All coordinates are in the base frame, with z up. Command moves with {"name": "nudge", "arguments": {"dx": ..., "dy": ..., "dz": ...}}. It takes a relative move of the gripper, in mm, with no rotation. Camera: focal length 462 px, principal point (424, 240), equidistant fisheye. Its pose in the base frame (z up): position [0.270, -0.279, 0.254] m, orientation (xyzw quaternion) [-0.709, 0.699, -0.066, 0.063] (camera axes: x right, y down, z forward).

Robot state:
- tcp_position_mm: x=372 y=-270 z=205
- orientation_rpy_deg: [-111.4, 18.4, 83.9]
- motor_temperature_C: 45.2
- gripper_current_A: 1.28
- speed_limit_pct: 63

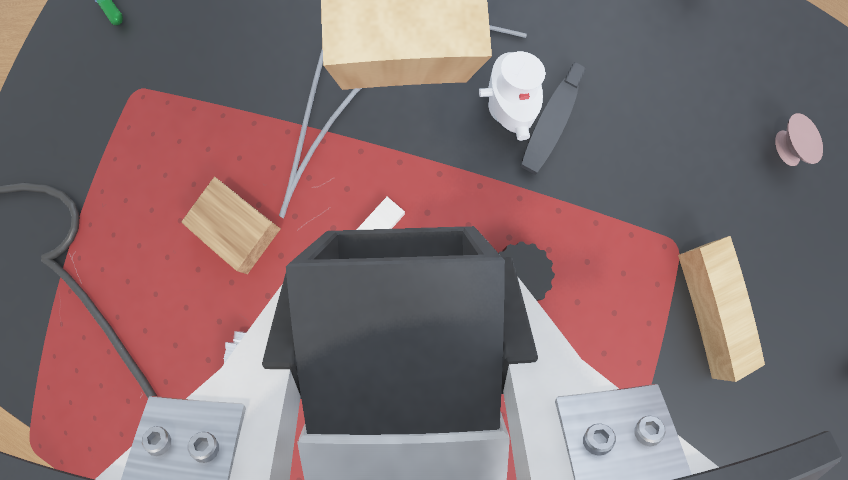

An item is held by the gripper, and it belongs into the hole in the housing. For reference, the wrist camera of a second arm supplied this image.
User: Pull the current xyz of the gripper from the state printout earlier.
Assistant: x=372 y=-270 z=205
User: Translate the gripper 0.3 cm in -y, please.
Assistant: {"name": "nudge", "arguments": {"dx": 0, "dy": -3, "dz": 0}}
